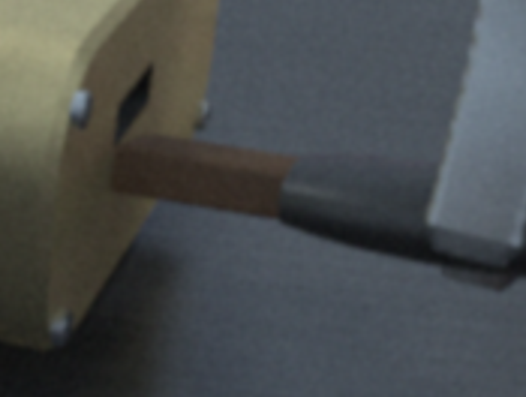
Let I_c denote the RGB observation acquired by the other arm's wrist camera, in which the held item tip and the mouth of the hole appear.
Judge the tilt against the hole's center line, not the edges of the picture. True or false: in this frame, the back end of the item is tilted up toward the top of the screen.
True

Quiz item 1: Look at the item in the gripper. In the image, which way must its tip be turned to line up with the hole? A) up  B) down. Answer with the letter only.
A

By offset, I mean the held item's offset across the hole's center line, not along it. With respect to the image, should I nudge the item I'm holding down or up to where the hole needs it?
up

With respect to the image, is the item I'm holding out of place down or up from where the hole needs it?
down
